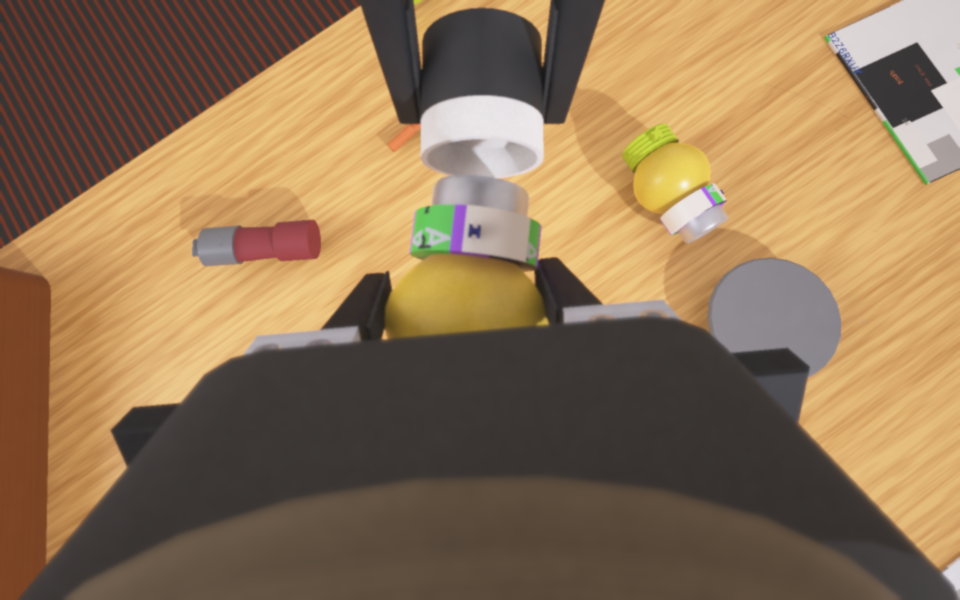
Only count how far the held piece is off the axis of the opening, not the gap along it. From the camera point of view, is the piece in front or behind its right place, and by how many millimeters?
Behind, 1 mm
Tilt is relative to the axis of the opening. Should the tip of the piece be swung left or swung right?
It should be swung left.
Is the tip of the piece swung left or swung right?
It's swung right.
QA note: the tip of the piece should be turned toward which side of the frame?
Left
